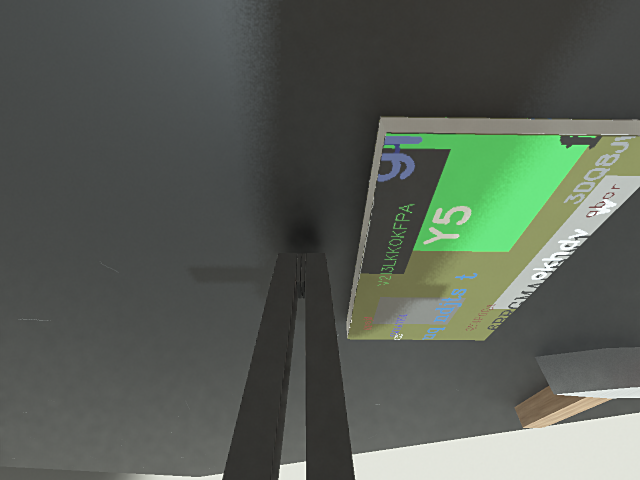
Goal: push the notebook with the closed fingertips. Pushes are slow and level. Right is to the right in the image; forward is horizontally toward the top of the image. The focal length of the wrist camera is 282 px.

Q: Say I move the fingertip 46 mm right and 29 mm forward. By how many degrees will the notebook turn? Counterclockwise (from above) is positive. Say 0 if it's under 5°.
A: -19

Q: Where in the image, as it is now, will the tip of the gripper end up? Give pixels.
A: (407, 221)

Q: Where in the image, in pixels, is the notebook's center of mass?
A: (450, 266)
